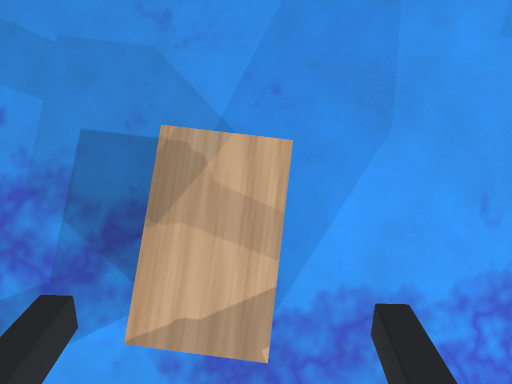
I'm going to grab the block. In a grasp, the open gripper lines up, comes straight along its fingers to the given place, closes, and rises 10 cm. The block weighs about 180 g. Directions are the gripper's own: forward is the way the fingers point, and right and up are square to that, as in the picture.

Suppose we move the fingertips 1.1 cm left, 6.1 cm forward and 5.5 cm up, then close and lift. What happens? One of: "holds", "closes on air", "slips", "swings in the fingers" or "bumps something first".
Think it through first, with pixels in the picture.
Open fingertips: (95, 93) and (320, 97)
Their height above the table: 7.4 cm
Way in: clear.
Between the pads: nothing. They close 0.4 cm to the side of it.
Answer: closes on air

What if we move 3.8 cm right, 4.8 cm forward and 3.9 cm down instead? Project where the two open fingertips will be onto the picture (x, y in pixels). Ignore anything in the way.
(222, 322) and (423, 327)

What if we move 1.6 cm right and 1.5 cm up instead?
(124, 268) and (435, 275)
